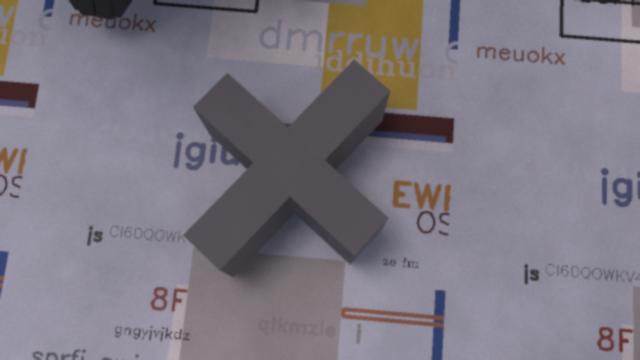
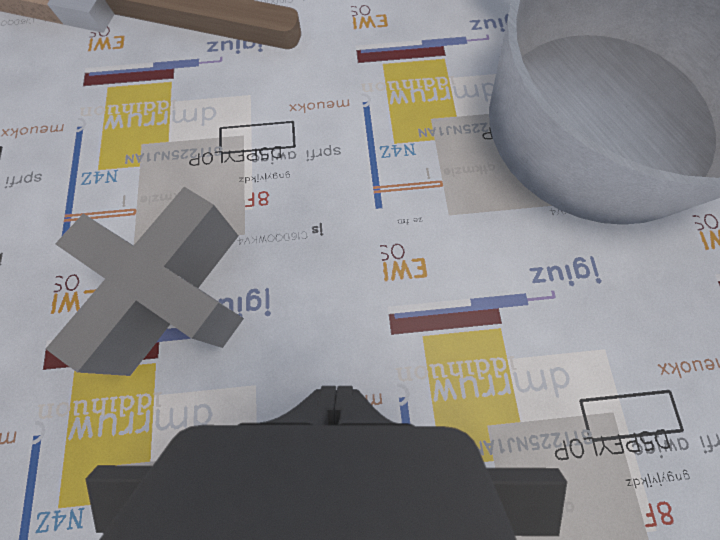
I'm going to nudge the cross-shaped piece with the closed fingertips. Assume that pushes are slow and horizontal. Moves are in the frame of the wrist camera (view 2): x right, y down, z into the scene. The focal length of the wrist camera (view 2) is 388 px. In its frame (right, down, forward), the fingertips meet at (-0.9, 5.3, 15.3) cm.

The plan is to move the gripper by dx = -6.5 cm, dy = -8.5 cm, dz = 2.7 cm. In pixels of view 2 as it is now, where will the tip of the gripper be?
(200, 202)

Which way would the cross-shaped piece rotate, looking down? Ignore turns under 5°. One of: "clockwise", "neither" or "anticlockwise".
anticlockwise
